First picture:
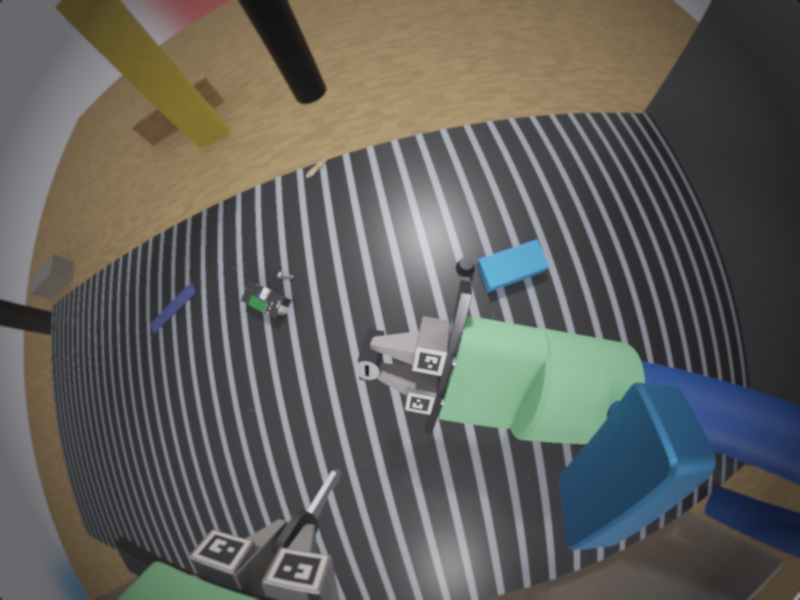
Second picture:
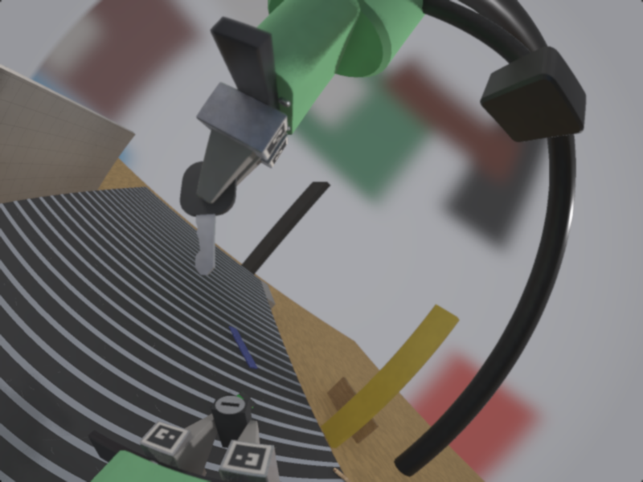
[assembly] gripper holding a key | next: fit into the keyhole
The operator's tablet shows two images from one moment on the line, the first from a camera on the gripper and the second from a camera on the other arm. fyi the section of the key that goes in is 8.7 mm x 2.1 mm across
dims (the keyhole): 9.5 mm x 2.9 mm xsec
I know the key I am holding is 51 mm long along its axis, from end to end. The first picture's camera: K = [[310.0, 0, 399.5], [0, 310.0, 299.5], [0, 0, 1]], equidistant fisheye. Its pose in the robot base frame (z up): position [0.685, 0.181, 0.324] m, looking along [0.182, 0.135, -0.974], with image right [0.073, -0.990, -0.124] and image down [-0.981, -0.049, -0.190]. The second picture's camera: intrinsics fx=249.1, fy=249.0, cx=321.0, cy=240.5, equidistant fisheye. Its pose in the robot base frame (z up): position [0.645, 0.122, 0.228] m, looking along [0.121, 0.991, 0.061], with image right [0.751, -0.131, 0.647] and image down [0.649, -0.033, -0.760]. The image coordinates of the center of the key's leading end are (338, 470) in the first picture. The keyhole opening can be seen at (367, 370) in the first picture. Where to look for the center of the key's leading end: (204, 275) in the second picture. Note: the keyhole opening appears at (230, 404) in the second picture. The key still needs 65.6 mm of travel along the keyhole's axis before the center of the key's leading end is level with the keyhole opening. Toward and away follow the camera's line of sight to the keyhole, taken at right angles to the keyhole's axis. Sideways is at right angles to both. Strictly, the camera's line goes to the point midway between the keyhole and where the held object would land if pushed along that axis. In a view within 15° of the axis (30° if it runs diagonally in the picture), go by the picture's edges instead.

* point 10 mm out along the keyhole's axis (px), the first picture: (363, 382)
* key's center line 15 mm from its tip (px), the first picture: (323, 496)
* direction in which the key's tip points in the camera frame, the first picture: [0.36, -0.50, 0.79]
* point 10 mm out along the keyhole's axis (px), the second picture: (226, 389)
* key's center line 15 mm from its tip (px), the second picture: (204, 239)
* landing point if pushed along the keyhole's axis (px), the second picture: (222, 403)
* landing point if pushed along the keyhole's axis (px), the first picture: (367, 375)

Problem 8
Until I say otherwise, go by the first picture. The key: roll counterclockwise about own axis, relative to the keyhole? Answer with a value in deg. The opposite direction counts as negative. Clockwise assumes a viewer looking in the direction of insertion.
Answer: 2

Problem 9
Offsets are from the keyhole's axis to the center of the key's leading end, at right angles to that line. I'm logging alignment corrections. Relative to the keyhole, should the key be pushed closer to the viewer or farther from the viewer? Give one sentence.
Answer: It should be pushed closer to the viewer.

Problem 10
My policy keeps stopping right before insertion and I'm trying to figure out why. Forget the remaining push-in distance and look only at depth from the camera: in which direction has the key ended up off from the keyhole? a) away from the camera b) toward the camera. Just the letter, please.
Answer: a

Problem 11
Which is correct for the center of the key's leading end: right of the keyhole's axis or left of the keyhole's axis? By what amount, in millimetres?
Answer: 1 mm right

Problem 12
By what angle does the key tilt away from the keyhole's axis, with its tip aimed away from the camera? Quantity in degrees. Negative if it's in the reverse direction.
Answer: -6

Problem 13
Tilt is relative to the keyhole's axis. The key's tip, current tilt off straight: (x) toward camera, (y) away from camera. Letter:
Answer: x
